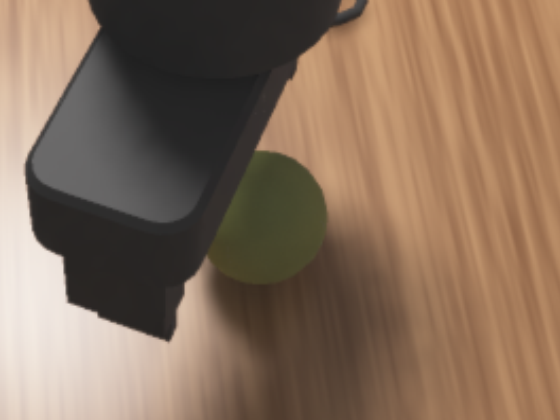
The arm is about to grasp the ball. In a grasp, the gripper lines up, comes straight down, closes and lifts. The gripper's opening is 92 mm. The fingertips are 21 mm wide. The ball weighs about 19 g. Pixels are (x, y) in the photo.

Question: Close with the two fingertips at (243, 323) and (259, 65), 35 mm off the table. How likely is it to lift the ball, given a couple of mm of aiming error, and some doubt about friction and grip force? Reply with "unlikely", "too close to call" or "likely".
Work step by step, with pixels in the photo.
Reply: Way in: clear.
The fingers overlap it by 5 mm from their tips.
They meet a corner or a slope.
That's too steep for friction to hold.
Answer: unlikely
